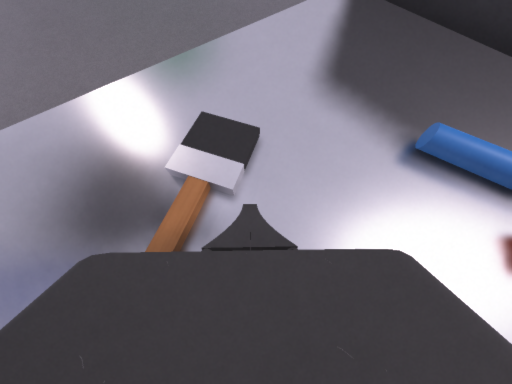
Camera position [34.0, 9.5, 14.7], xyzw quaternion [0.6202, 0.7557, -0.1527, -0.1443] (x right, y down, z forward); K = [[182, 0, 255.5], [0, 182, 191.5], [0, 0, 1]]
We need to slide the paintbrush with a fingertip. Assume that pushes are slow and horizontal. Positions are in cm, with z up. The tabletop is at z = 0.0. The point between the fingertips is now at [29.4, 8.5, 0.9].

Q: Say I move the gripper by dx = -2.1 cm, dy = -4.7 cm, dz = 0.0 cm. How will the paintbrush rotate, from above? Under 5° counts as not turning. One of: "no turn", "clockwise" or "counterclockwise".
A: no turn

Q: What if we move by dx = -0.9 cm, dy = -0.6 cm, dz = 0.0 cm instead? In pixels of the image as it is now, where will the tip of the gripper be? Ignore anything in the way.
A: [245, 197]
